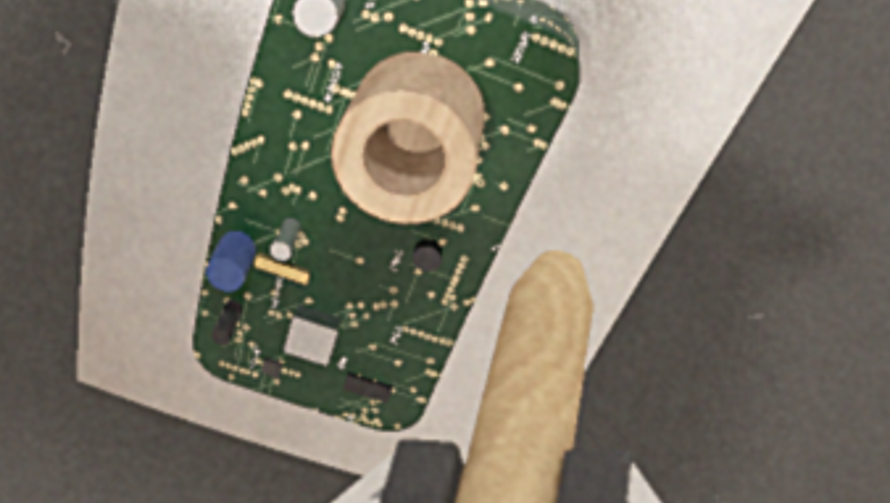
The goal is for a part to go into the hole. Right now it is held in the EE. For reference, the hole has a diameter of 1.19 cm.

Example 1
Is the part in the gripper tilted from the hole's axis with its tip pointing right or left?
Right
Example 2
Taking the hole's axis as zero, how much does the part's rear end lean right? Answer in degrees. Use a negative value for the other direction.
-8
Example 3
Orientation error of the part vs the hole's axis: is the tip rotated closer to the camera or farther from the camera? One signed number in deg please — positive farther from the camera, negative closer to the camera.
-7
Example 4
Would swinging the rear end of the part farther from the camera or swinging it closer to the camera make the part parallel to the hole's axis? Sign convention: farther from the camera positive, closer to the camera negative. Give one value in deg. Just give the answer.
-7
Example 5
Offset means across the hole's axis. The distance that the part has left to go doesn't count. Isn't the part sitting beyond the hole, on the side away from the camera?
Yes
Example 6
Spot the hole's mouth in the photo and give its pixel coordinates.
(402, 161)
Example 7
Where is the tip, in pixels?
(558, 270)
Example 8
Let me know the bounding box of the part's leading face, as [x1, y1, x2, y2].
[532, 250, 583, 289]
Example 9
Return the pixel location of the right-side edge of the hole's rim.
(444, 166)
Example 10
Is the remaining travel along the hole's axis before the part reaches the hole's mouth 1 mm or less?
No
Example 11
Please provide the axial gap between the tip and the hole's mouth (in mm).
12 mm
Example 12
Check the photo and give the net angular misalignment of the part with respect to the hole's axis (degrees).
11°
